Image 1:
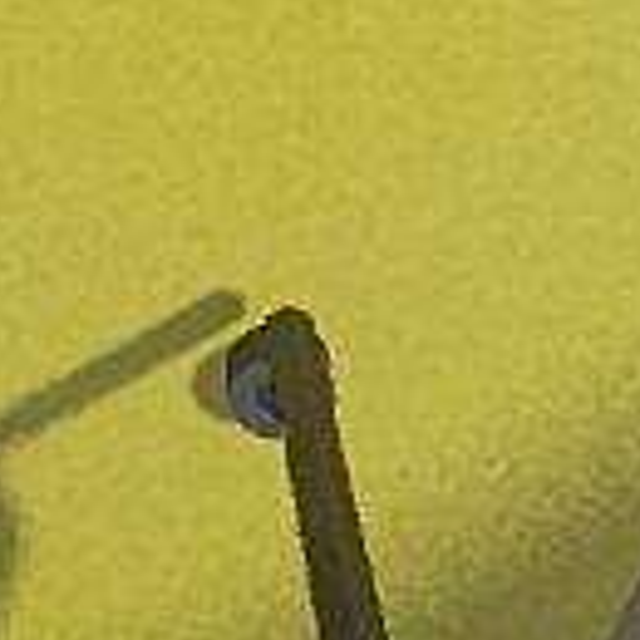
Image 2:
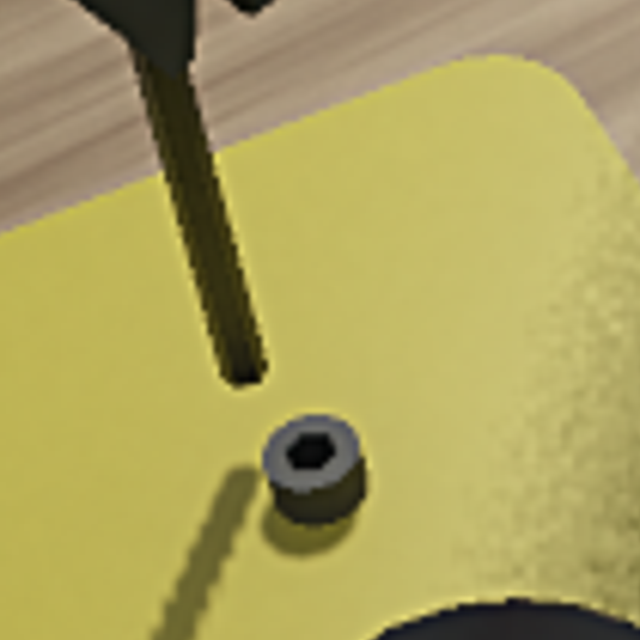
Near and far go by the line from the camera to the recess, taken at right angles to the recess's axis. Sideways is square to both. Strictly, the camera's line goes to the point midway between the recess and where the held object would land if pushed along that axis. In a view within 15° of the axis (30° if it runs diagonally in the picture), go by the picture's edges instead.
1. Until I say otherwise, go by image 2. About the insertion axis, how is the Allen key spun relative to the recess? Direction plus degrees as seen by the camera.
CCW 19°
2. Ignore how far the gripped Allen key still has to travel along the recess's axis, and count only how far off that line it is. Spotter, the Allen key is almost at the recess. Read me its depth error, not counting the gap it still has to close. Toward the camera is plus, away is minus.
-7.9 mm
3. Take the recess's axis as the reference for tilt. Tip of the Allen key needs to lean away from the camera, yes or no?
Yes
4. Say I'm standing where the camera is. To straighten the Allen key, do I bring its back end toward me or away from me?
Toward
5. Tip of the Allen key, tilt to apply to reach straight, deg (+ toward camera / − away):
-3°
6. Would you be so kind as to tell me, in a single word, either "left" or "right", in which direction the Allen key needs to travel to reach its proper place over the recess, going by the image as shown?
right
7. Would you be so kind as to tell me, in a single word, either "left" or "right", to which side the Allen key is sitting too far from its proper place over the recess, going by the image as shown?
left
